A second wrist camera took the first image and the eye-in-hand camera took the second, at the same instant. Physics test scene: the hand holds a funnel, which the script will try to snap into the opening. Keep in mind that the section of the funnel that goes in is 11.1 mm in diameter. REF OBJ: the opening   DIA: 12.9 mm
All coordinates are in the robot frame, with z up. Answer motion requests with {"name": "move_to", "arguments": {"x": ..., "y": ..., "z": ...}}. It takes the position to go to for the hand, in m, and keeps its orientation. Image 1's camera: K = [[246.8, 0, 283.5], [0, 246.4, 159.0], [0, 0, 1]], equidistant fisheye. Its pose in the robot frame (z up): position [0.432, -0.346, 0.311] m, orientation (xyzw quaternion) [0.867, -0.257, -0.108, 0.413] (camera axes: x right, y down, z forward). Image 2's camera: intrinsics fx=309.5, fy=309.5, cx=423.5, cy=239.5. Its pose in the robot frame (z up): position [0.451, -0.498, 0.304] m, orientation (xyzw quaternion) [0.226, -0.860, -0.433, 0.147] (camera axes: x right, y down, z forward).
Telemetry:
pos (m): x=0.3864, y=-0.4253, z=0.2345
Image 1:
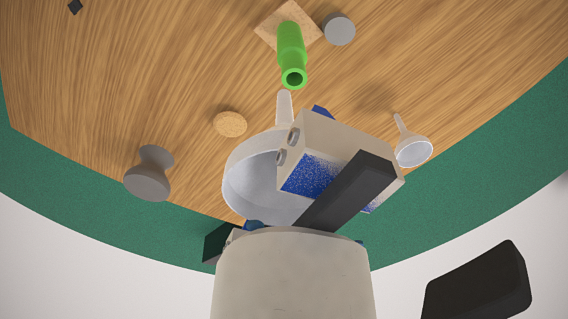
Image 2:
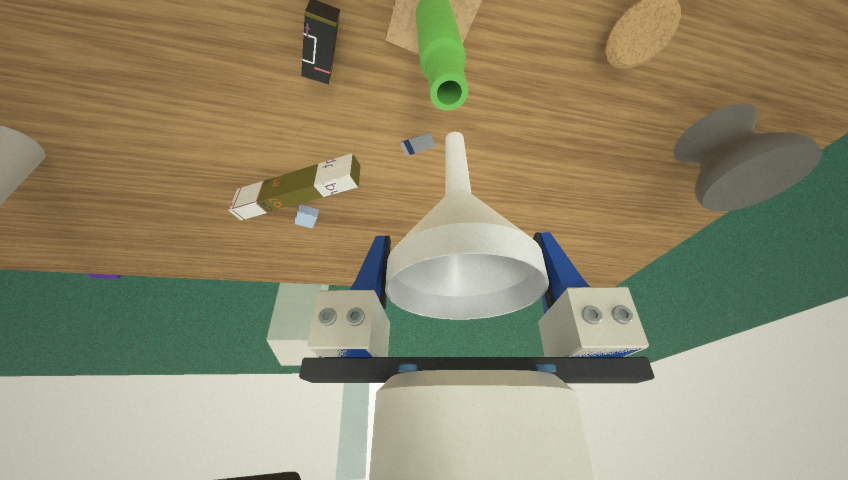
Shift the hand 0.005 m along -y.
{"name": "move_to", "arguments": {"x": 0.3864, "y": -0.4303, "z": 0.2345}}
